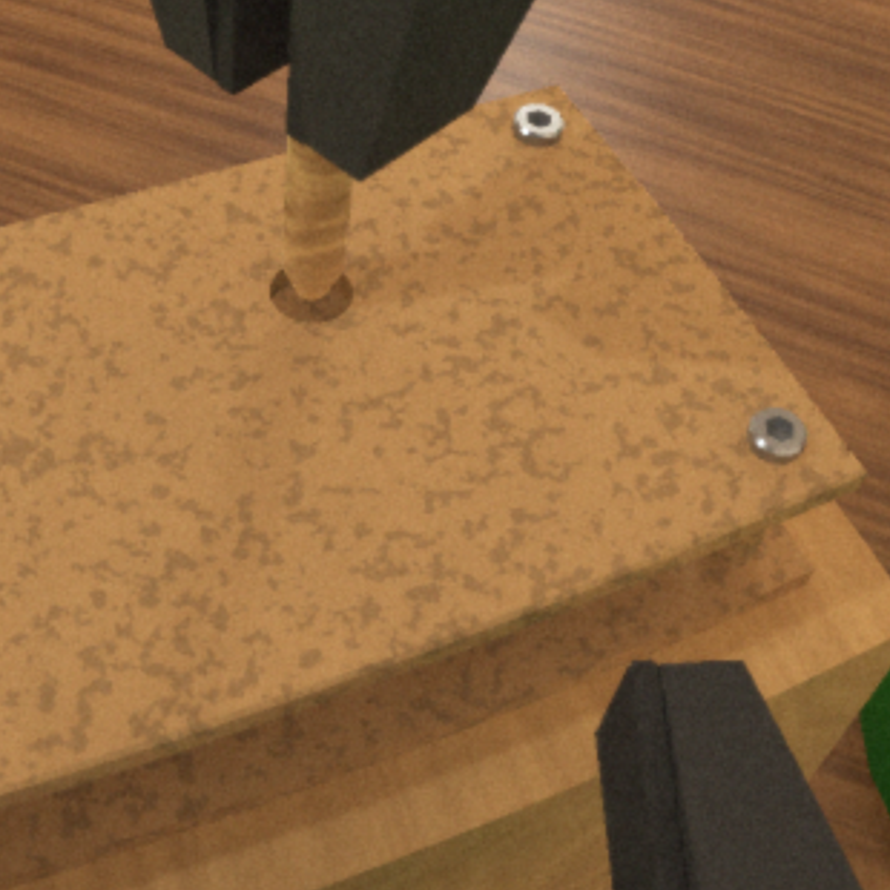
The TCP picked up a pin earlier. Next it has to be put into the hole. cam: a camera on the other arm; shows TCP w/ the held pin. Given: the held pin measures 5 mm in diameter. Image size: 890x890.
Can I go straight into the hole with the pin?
Yes. It's lined up and straight, so push it straight in.
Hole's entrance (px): [311, 291]
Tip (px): [311, 288]
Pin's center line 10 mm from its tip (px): [318, 196]
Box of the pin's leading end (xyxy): [295, 277, 327, 300]
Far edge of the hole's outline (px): [313, 261]
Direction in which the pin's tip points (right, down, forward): [0.00, 0.70, 0.71]
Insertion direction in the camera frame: [0.00, 0.70, 0.71]

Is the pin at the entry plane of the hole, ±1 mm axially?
Yes
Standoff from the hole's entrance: 0.4 mm
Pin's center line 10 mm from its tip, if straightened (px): [318, 196]
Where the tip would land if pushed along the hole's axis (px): [311, 291]
